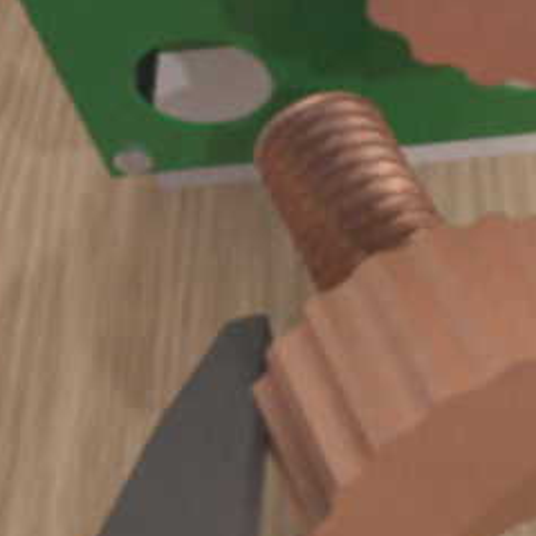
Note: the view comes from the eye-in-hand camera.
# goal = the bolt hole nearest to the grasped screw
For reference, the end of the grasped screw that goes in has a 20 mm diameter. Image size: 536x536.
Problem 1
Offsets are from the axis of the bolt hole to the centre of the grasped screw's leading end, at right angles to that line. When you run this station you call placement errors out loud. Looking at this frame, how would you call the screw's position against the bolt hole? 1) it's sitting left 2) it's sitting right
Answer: 2
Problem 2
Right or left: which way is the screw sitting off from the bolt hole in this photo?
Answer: right
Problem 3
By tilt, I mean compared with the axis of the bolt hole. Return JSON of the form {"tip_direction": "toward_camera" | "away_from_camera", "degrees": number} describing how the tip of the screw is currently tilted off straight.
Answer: {"tip_direction": "away_from_camera", "degrees": 5}
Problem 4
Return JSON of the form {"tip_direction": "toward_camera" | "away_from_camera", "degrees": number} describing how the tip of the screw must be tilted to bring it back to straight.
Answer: {"tip_direction": "toward_camera", "degrees": 5}
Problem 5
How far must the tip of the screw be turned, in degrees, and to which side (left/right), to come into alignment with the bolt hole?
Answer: 21 degrees, right
